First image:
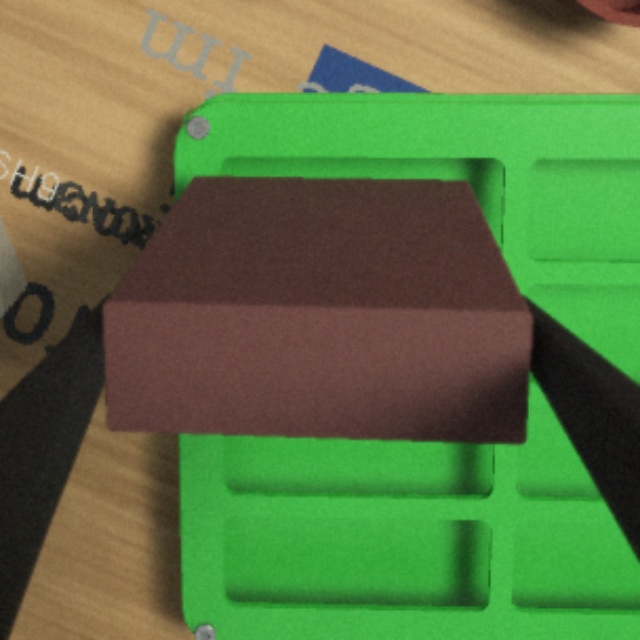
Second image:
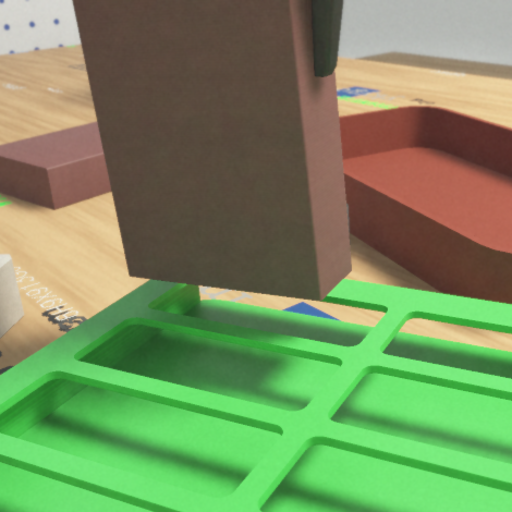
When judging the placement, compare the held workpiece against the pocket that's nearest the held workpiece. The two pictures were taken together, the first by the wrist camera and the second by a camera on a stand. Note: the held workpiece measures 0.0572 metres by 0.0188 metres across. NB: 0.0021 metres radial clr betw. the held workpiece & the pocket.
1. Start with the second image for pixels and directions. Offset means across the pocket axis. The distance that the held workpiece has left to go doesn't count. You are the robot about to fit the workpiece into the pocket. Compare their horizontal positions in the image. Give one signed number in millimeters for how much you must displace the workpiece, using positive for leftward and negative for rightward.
-6.3 mm
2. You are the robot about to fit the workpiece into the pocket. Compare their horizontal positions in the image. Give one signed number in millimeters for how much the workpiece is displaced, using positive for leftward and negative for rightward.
+6.3 mm
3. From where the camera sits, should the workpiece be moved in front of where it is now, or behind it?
in front
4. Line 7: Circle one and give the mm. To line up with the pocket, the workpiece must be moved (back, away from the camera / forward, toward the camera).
Forward, toward the camera, 3.4 mm
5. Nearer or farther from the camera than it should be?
farther
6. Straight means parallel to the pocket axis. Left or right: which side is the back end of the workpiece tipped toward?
Left
